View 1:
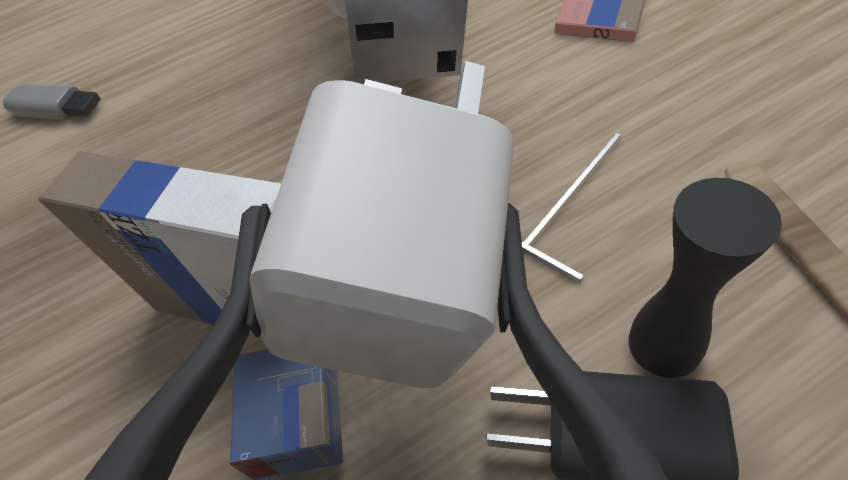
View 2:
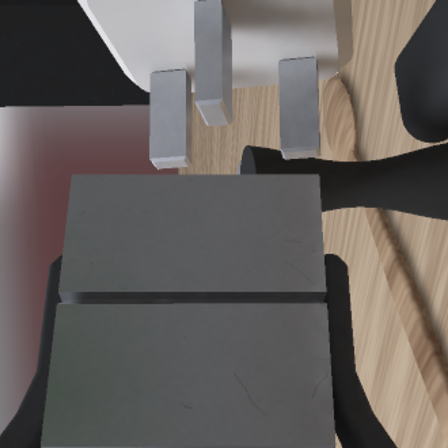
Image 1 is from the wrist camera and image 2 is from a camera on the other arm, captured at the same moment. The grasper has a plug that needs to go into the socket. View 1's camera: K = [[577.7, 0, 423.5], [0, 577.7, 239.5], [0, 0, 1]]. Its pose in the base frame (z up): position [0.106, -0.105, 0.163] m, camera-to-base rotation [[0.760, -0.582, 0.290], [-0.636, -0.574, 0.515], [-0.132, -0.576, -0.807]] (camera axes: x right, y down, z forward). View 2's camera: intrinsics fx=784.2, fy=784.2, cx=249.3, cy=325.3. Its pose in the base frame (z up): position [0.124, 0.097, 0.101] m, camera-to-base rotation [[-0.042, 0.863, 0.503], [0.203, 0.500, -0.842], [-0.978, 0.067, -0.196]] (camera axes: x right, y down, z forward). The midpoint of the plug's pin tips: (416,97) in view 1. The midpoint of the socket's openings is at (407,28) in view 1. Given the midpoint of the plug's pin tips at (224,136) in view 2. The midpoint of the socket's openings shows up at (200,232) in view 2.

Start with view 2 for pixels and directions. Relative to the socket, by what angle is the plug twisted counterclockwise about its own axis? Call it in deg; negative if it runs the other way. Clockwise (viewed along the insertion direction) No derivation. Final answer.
-10

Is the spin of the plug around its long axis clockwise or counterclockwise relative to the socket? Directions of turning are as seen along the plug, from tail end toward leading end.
Clockwise

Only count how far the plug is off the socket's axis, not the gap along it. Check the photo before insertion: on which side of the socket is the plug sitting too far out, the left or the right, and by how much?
The right, 3 mm

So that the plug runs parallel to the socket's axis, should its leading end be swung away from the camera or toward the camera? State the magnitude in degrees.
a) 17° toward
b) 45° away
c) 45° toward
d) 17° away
a

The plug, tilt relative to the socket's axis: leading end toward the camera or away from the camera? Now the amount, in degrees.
Away, 17°
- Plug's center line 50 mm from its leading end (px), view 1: (370,306)
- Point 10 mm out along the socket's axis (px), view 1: (413,60)
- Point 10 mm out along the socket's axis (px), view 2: (201,176)
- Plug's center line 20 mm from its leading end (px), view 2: (223,18)
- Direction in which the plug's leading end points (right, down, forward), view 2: [0.01, 0.98, -0.18]
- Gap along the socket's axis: 18 mm
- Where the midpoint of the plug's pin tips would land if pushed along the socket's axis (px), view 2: (223,231)
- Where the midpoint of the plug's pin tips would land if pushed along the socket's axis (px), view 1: (407,40)
